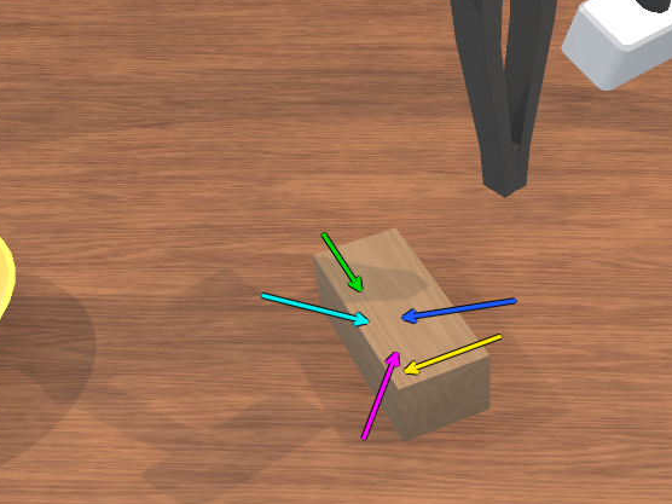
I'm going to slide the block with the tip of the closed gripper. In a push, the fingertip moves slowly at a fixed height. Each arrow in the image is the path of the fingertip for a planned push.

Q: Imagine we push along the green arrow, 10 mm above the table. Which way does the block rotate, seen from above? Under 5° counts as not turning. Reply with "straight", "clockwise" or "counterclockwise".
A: straight
